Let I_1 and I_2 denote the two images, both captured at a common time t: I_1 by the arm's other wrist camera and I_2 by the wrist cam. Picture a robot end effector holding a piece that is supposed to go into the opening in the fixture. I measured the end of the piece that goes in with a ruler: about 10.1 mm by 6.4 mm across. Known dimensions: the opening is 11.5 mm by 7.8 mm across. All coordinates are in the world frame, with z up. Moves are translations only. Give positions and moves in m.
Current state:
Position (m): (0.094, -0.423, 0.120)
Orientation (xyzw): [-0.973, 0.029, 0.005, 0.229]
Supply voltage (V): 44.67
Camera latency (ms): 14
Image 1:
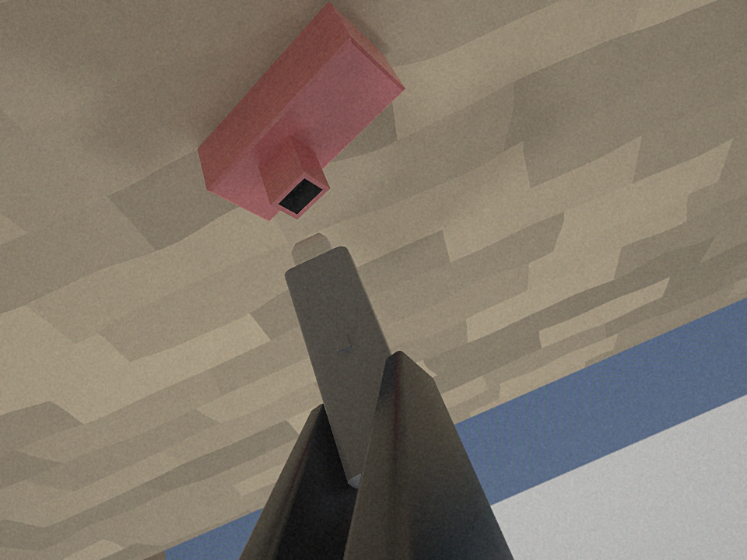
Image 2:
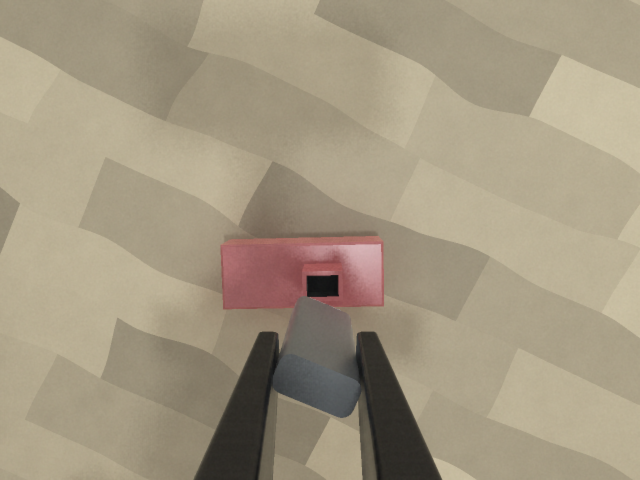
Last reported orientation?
[-0.973, 0.029, 0.005, 0.229]

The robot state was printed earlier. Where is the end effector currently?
(0.094, -0.423, 0.120)
